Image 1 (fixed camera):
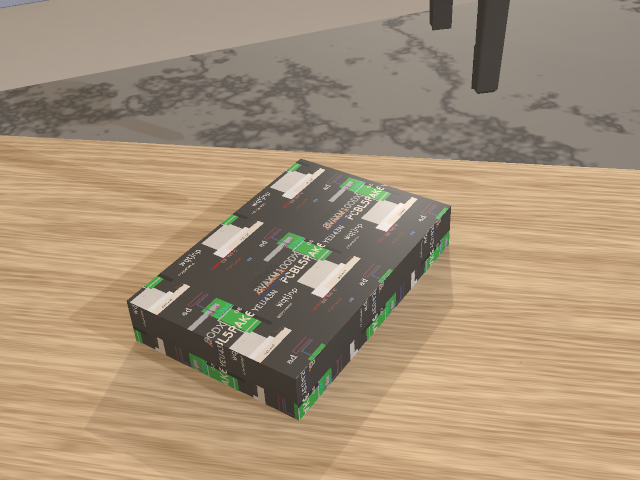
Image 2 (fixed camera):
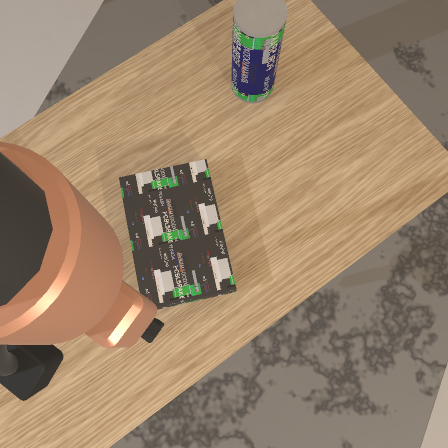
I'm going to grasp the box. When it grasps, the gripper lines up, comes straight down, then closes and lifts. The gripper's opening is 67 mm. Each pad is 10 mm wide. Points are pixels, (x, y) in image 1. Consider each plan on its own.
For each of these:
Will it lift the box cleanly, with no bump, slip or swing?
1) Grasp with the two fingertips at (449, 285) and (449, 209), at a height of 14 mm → No
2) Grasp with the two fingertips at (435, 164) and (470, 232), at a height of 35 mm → No
